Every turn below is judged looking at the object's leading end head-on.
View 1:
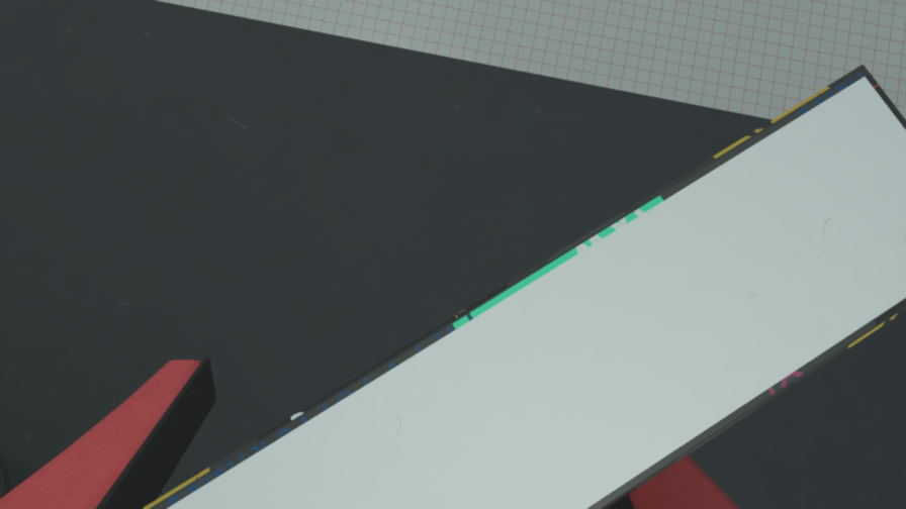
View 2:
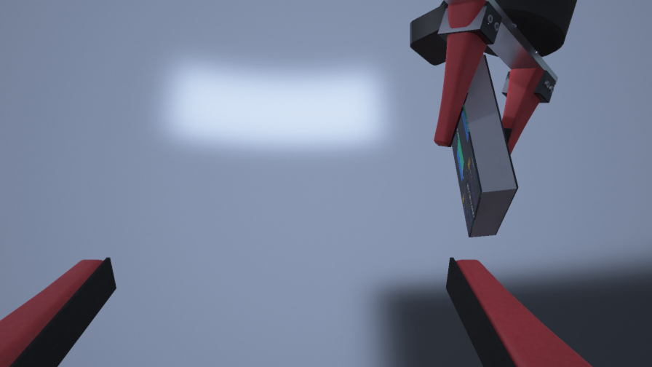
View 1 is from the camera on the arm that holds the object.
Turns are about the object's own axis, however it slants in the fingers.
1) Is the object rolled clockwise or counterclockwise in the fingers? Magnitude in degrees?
31.5° clockwise
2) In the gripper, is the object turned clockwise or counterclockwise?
clockwise
